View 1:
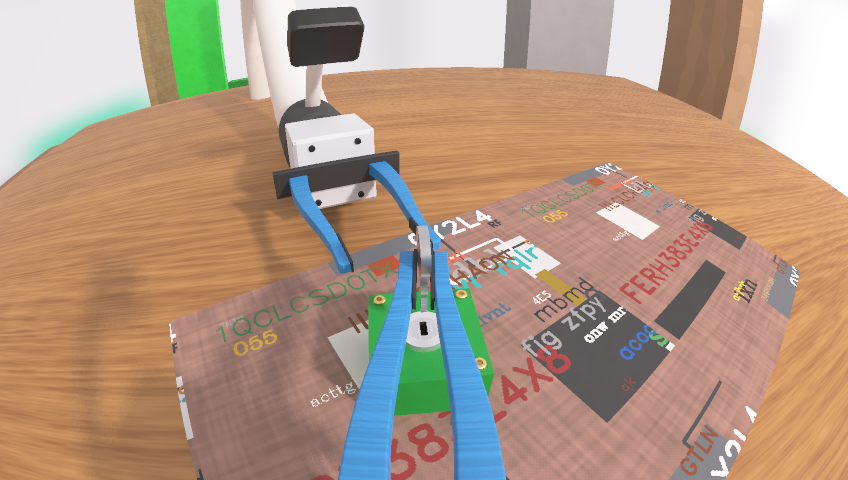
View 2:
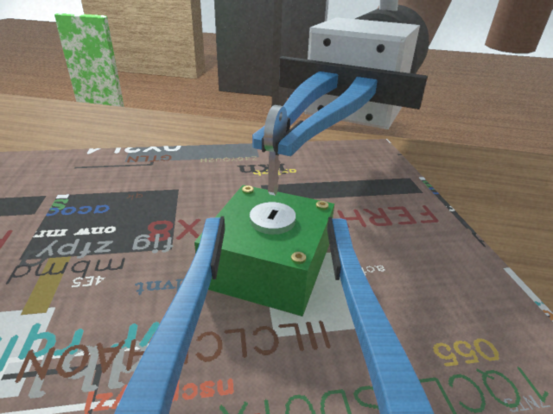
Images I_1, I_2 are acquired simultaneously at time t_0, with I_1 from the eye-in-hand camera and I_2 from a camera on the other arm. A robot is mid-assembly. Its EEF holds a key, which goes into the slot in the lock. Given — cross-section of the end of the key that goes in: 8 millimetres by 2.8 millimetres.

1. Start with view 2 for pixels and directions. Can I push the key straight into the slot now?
Yes. It's lined up and straight, so push it straight in.
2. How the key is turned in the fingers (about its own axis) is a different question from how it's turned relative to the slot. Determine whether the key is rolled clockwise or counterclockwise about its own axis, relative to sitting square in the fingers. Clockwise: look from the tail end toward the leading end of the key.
counterclockwise
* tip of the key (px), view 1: [423, 310]
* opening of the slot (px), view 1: [423, 328]
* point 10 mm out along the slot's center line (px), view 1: [423, 313]
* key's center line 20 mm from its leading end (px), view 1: [423, 275]
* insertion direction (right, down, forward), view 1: [0.00, 0.82, 0.57]
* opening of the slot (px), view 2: [272, 214]
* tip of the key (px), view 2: [273, 193]
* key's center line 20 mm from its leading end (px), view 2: [274, 154]
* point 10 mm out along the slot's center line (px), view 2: [273, 197]
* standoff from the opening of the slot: 12.0 mm
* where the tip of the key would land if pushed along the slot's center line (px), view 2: [272, 214]
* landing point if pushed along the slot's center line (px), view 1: [423, 328]
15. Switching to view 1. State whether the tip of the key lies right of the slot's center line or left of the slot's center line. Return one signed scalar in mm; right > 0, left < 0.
0.0
